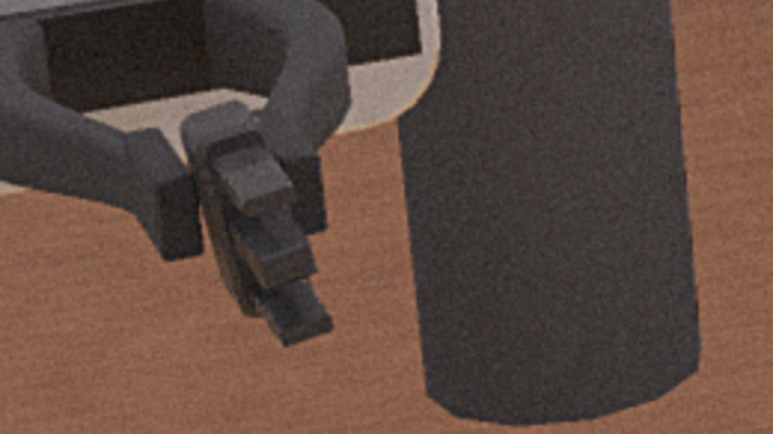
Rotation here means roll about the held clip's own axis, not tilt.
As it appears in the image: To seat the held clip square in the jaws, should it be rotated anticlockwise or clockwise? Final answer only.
clockwise
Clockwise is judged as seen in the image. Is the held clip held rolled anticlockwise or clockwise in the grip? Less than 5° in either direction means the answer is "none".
anticlockwise
